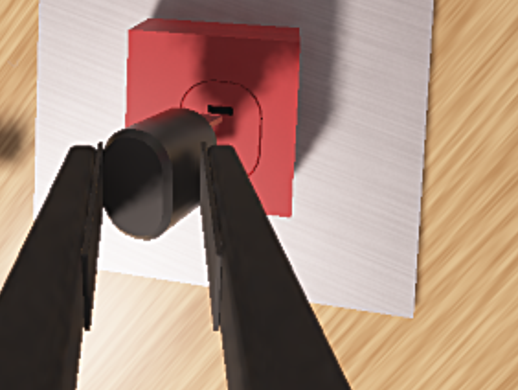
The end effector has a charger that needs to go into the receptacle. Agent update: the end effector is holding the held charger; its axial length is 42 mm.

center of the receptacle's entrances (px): [219, 131]
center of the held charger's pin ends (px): [211, 139]
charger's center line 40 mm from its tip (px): [136, 183]
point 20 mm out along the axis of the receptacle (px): [210, 155]
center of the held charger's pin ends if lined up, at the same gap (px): [217, 137]
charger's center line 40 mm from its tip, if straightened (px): [189, 196]
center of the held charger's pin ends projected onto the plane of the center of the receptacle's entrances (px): [214, 133]

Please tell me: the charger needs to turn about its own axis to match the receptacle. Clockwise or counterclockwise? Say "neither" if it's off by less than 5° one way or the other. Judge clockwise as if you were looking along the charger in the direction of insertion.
neither

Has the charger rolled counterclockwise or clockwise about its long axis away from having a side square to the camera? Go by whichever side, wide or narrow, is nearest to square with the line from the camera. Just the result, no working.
clockwise
